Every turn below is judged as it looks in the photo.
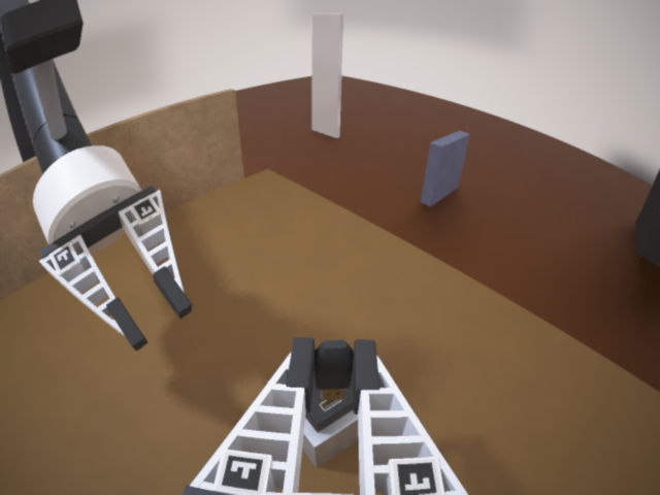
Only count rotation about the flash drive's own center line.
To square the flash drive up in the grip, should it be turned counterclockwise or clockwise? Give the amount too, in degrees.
clockwise, 8°
